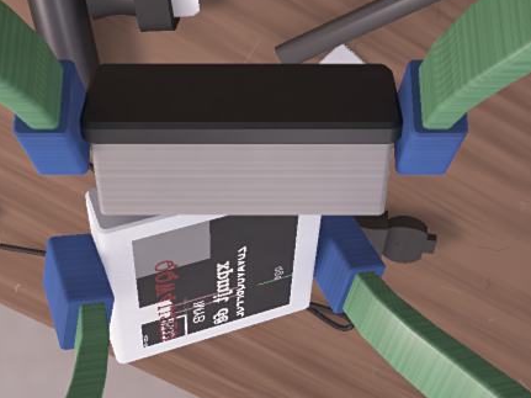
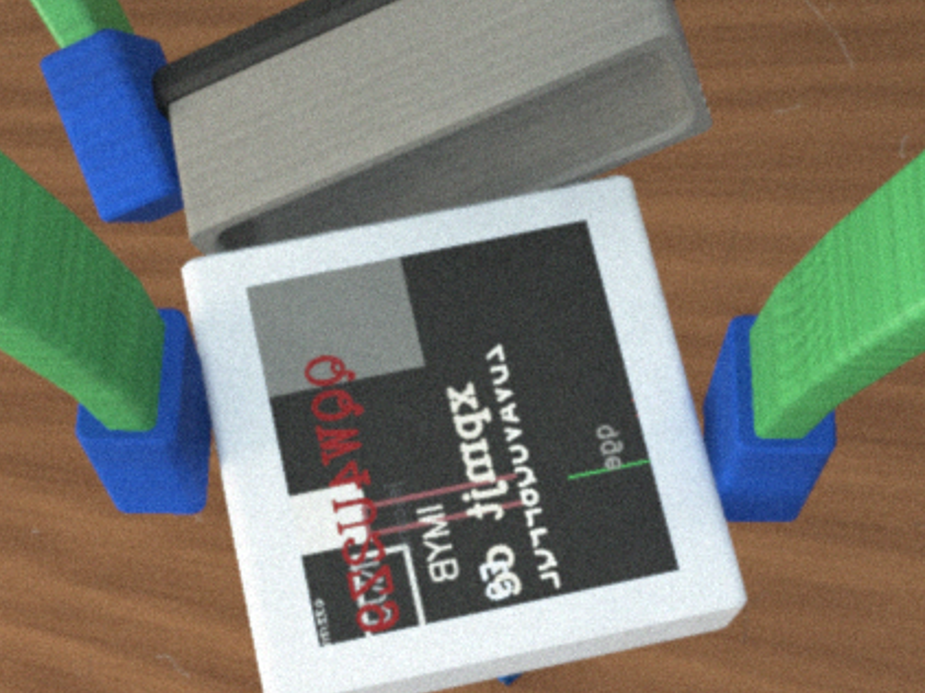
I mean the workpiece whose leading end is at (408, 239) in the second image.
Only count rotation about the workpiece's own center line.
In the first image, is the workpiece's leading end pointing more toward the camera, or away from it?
toward

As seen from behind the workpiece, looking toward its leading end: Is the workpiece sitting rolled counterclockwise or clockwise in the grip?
clockwise
